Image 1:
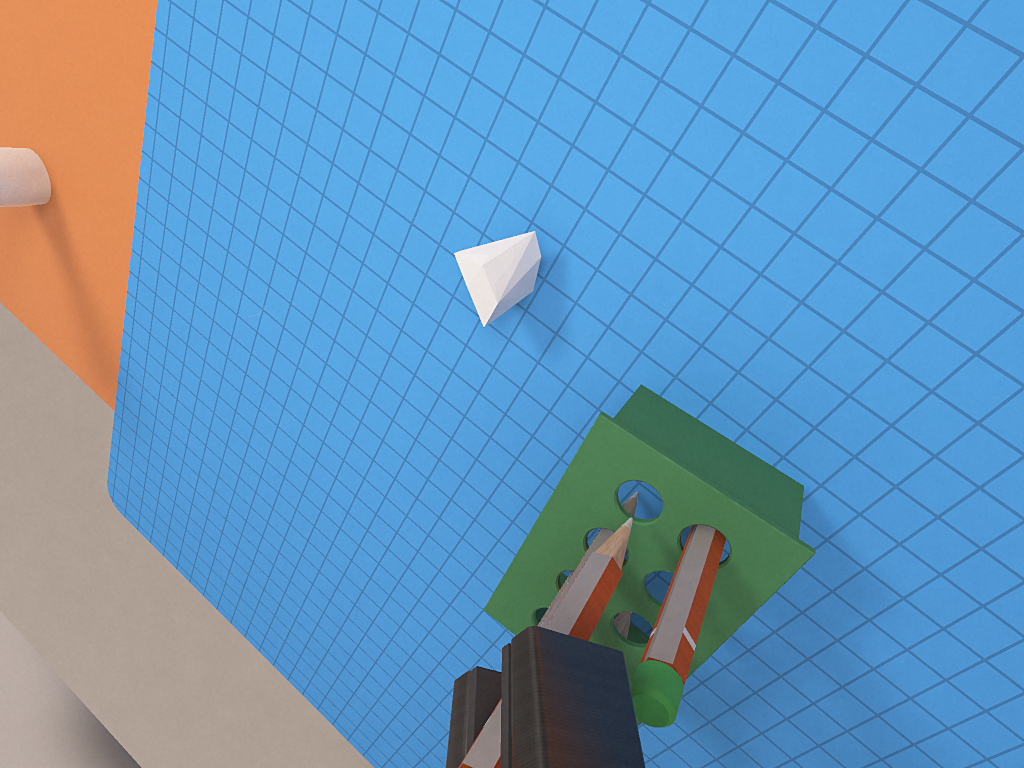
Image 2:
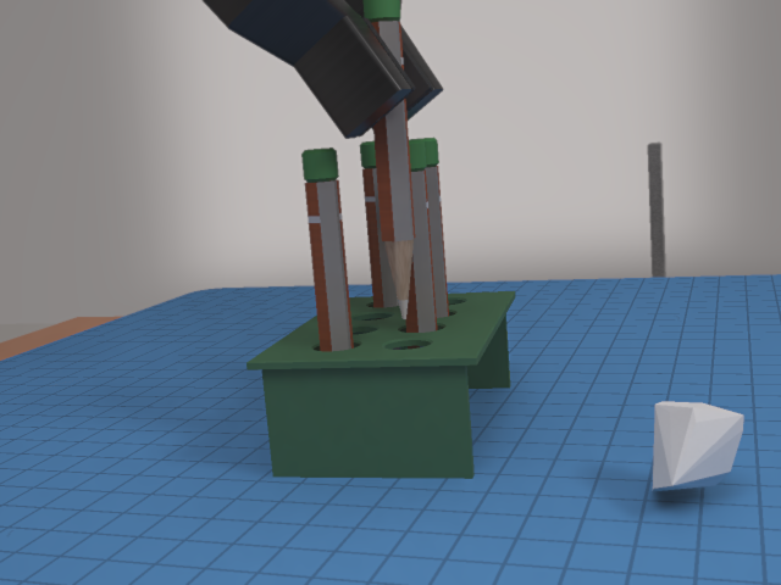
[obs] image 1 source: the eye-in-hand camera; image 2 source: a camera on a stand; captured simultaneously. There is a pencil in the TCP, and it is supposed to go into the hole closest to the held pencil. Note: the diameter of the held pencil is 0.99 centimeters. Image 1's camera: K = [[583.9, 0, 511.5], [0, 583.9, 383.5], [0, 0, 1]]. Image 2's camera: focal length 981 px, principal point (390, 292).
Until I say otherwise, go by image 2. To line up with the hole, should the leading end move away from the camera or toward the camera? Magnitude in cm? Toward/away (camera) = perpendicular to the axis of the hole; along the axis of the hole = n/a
Toward, 0.12 cm

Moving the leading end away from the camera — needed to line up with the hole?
No

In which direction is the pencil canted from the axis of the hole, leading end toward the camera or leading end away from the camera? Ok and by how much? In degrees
0°
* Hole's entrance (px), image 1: (638, 502)
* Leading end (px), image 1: (631, 519)
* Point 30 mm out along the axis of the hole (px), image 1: (603, 565)
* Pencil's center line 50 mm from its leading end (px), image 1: (558, 647)
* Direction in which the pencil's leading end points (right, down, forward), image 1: [0.47, -0.34, 0.82]
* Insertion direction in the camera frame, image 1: [0.46, -0.34, 0.82]
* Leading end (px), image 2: (404, 319)
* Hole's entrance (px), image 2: (407, 343)
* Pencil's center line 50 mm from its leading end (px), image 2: (391, 141)
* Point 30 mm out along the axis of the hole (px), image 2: (399, 238)
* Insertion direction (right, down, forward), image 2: [0.08, 0.98, 0.17]
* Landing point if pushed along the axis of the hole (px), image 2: (406, 342)
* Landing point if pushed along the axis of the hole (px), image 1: (638, 506)
